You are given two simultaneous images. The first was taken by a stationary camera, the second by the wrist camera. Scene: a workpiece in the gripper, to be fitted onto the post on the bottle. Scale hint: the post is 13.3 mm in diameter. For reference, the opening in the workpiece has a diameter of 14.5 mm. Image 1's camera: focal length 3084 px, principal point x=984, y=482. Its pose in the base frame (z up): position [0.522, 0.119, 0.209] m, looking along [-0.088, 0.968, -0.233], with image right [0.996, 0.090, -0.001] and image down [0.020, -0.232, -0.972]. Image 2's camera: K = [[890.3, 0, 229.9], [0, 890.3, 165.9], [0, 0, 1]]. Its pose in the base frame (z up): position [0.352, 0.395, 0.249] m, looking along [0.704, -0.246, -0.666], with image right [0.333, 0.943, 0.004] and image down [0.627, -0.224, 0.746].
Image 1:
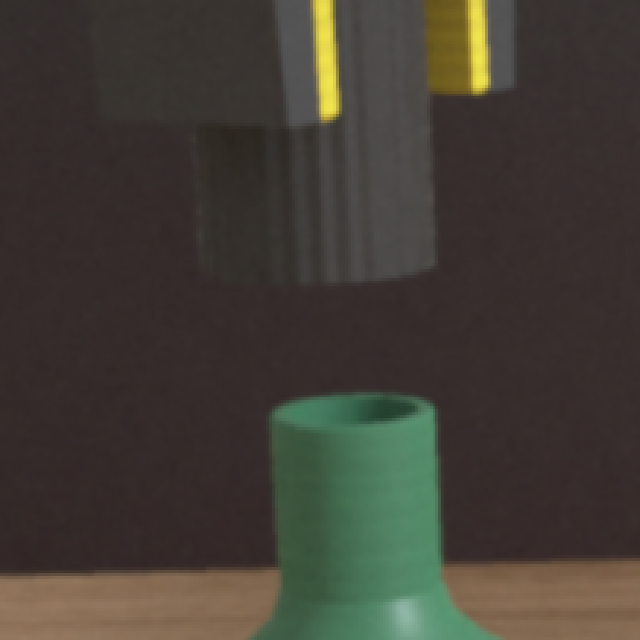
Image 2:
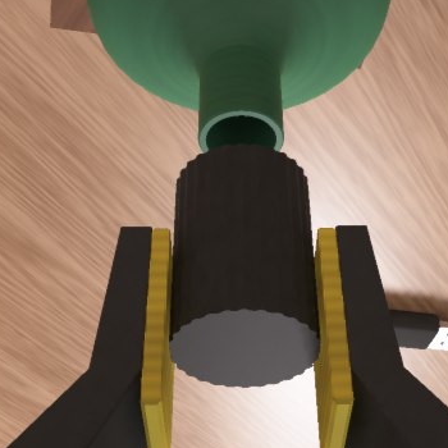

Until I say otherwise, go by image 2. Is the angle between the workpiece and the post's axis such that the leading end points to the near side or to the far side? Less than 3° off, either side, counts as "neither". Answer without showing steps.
neither

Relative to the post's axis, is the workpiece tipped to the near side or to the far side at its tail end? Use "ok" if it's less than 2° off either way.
ok

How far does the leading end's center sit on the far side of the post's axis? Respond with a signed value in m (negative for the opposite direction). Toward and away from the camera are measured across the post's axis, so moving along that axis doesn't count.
-0.0026
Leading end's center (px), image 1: x=318, y=265
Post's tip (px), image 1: x=352, y=410
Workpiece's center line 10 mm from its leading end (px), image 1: x=312, y=144
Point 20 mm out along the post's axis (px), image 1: x=340, y=170
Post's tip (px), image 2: x=241, y=140
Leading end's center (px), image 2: x=242, y=188
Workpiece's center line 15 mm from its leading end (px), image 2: x=243, y=275
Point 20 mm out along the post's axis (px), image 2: x=242, y=244
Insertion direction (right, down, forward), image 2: [0.00, -0.75, 0.67]
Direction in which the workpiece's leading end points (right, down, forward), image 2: [0.00, -0.75, 0.67]
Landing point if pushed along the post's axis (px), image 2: x=241, y=128
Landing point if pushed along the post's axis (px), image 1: x=326, y=408

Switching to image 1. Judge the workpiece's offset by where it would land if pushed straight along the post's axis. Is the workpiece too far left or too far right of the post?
left

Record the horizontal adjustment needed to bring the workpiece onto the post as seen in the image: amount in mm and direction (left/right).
2.1 mm right
